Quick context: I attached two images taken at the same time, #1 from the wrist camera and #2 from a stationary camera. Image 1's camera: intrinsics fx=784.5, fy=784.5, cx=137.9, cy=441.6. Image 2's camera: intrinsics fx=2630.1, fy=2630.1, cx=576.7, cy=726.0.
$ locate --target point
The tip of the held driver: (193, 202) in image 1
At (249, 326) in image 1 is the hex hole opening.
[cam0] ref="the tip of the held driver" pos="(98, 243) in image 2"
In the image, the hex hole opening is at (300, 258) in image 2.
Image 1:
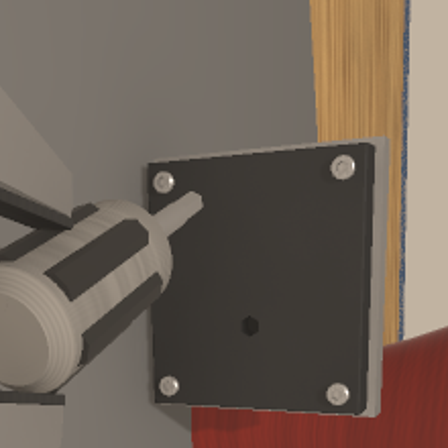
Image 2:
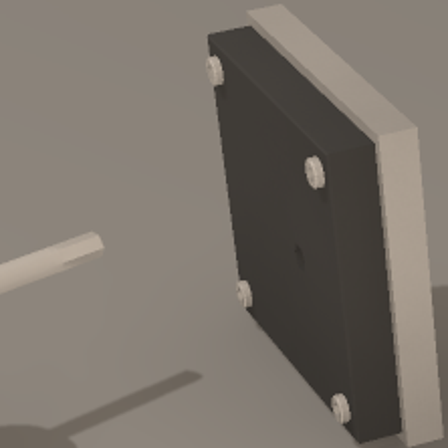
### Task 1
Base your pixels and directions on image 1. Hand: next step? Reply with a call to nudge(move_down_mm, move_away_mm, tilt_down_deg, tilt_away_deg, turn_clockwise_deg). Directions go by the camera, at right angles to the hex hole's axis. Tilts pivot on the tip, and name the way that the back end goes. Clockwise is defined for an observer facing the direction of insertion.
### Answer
nudge(31.4, -0.4, -17, 0, 1)

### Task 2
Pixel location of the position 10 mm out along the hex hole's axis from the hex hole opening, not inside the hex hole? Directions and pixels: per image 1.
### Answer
(236, 329)

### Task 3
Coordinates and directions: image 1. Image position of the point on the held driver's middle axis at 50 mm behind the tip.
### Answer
(93, 275)

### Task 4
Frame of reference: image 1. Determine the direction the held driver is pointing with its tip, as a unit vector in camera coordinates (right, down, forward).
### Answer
[0.42, -0.50, 0.76]

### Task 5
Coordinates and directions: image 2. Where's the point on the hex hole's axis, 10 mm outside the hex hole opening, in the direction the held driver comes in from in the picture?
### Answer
(251, 269)

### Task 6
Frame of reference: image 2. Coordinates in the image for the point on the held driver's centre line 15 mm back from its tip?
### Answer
(34, 266)

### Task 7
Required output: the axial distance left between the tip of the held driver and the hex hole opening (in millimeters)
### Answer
31.5 mm

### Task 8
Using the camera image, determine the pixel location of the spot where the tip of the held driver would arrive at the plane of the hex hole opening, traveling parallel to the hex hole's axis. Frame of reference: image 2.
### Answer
(247, 208)

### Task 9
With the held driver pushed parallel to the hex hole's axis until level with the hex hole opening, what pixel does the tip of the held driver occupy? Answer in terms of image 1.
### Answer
(241, 207)

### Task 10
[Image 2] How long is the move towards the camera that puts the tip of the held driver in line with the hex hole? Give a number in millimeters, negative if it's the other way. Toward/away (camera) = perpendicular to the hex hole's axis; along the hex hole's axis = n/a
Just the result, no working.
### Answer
+29.2
